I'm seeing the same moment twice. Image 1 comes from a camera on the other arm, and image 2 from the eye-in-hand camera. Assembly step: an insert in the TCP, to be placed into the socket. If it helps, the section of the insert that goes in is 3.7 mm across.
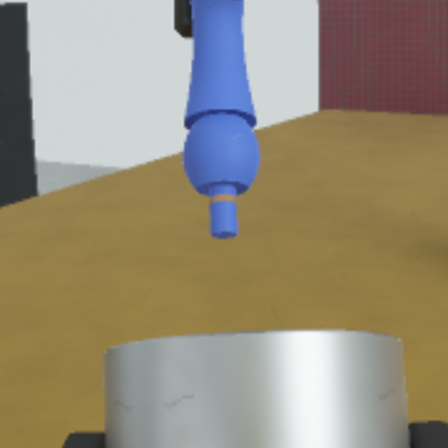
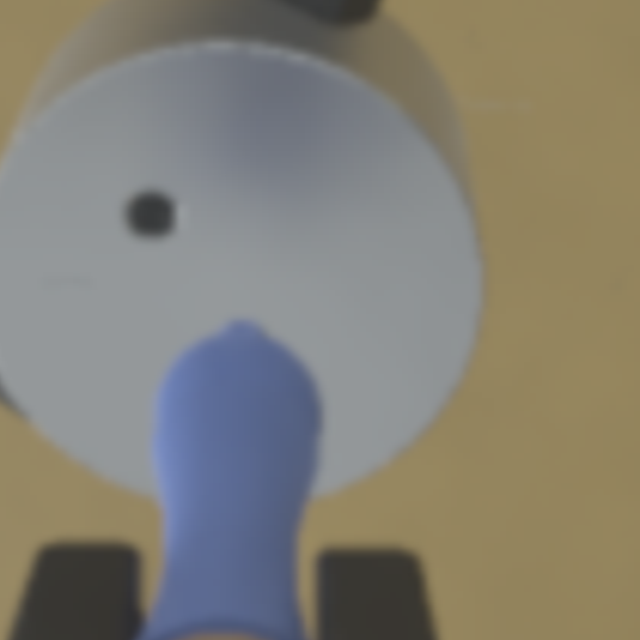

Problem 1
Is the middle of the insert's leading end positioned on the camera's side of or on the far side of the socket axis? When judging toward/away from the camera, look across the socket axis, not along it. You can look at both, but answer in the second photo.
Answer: Far side
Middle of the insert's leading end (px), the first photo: (224, 235)
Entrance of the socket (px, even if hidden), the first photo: (221, 345)
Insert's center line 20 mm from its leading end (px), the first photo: (219, 101)
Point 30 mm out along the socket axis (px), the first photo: (214, 119)
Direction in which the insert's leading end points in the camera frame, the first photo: [0.07, 0.95, -0.29]
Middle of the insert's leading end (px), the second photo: (242, 343)
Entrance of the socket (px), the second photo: (152, 216)
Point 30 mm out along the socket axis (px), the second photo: (112, 386)
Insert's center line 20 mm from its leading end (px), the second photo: (235, 477)
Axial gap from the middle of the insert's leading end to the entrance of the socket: 16 mm
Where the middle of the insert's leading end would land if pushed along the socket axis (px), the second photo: (252, 256)
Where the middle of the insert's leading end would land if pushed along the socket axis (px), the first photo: (228, 351)

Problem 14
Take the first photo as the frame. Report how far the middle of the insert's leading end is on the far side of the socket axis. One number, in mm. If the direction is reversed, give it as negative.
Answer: +8
